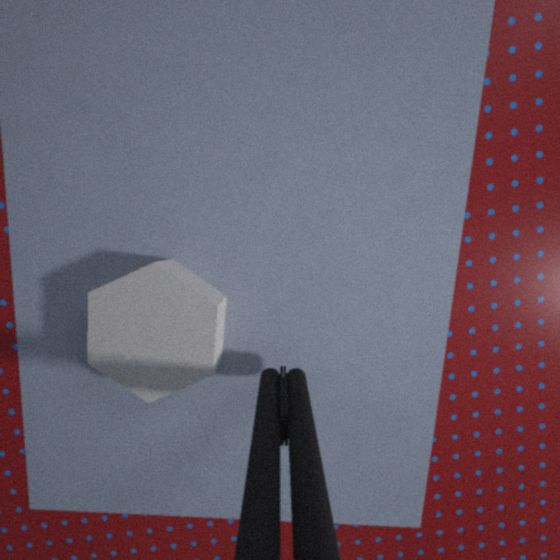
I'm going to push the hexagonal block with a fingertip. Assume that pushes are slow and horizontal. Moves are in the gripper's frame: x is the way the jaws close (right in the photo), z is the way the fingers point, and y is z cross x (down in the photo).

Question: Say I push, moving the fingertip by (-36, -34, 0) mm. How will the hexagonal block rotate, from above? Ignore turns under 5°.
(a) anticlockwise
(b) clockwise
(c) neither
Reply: a

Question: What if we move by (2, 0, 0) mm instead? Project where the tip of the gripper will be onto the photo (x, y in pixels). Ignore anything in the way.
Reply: (287, 378)

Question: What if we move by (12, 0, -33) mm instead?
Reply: (320, 426)
